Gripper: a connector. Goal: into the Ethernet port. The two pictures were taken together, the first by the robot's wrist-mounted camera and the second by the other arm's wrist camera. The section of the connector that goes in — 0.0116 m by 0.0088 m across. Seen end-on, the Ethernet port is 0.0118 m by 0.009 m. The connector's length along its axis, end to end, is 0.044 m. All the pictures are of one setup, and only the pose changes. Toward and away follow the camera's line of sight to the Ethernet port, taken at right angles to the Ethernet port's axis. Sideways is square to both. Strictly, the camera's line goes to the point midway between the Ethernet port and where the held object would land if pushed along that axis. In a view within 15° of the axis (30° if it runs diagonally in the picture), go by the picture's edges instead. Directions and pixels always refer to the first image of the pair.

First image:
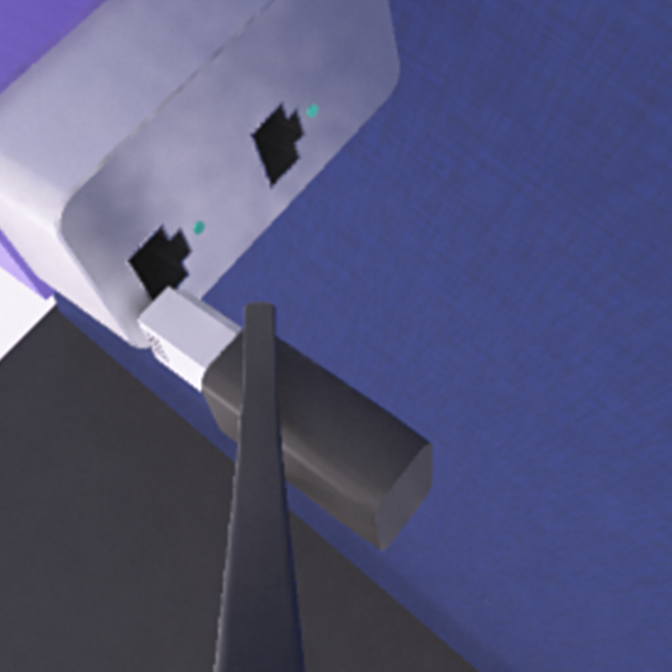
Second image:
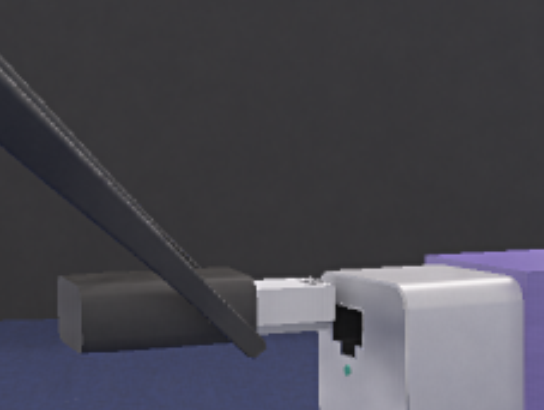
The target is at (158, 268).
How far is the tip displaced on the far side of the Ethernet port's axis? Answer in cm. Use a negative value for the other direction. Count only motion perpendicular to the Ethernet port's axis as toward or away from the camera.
0.7
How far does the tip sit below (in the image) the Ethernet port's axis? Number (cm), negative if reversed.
0.6
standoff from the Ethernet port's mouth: 0.1 cm

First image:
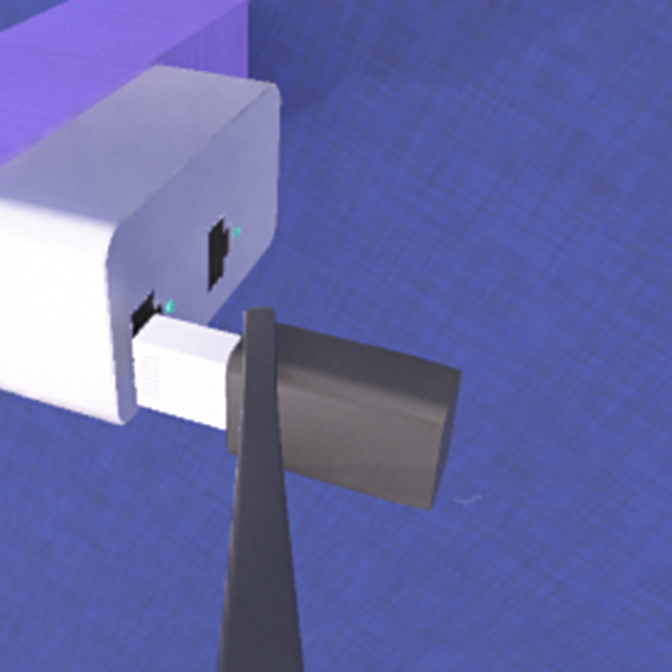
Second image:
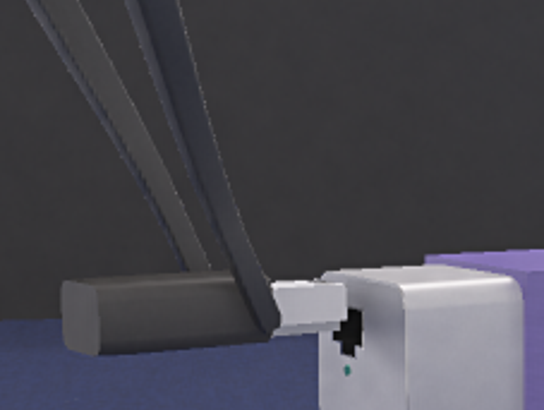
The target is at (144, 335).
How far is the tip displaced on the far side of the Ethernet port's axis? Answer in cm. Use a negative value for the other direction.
-0.4
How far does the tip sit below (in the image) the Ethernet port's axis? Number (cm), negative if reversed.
0.3
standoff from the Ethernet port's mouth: 0.3 cm

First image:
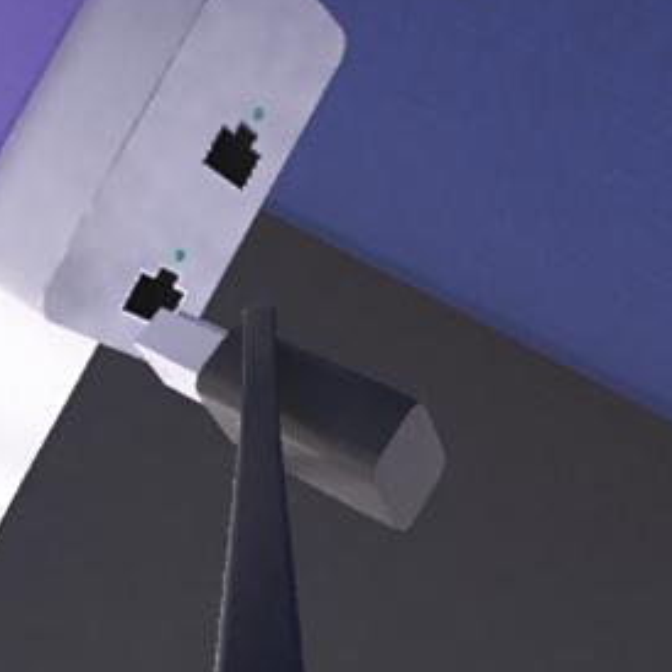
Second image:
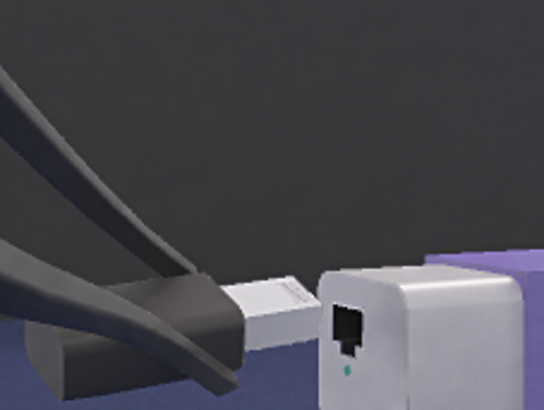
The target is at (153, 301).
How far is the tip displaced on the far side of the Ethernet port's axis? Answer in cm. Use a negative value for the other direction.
-0.4
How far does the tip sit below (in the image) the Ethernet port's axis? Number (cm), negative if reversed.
0.5
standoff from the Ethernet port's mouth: 1.0 cm
